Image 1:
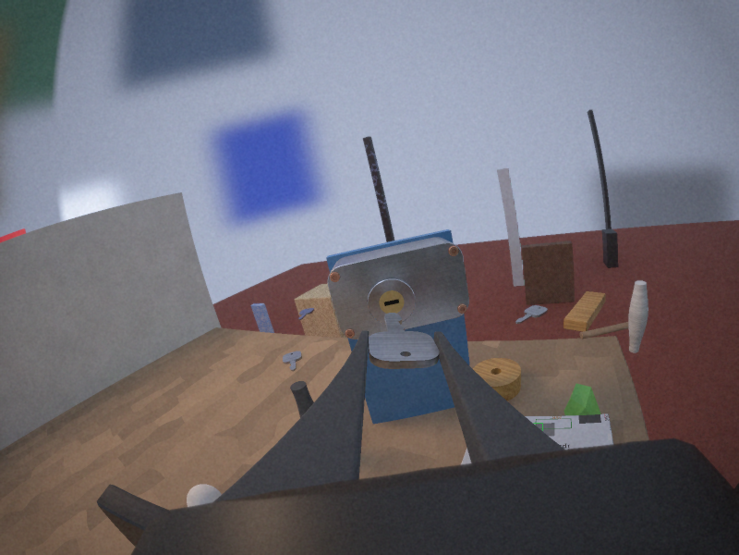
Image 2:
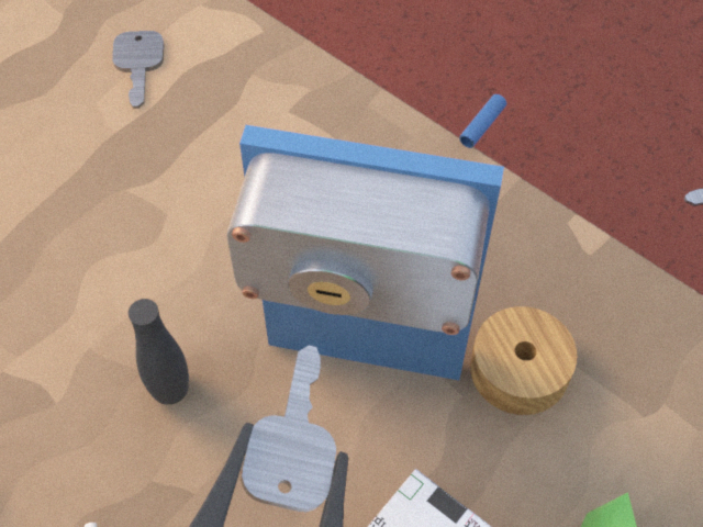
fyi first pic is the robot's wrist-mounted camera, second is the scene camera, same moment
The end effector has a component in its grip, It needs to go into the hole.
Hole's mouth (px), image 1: (391, 302)
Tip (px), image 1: (392, 314)
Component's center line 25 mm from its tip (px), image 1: (398, 334)
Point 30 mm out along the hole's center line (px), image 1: (395, 322)
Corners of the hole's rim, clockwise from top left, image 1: (383, 302), (398, 298), (399, 303), (384, 306)
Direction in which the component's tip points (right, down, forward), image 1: [-0.04, -0.23, 0.97]
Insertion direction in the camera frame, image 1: [0.01, -0.24, 0.97]
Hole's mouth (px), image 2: (328, 293)
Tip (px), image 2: (312, 347)
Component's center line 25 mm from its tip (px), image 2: (297, 421)
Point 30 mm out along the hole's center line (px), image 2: (308, 376)
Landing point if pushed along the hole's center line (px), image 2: (326, 291)
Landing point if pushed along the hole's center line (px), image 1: (389, 301)
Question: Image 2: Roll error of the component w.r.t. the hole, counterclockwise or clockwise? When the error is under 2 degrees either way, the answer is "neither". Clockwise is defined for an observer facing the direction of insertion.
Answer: Clockwise
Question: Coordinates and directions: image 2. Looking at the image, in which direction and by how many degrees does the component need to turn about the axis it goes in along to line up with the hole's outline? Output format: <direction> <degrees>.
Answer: counterclockwise 14
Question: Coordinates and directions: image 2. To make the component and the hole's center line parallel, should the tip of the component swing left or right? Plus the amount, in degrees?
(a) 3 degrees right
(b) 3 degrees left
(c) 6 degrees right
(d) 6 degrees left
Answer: a
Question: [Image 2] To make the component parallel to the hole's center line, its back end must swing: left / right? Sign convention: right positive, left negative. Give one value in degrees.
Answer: -3
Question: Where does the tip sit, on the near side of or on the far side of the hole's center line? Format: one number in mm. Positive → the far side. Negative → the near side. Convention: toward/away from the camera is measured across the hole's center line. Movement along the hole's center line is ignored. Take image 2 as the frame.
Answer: -0.7
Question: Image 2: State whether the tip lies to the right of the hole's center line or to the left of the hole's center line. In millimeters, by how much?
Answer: Left, 1.0 mm
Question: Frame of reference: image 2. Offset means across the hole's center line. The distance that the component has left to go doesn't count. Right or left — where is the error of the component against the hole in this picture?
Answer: Left
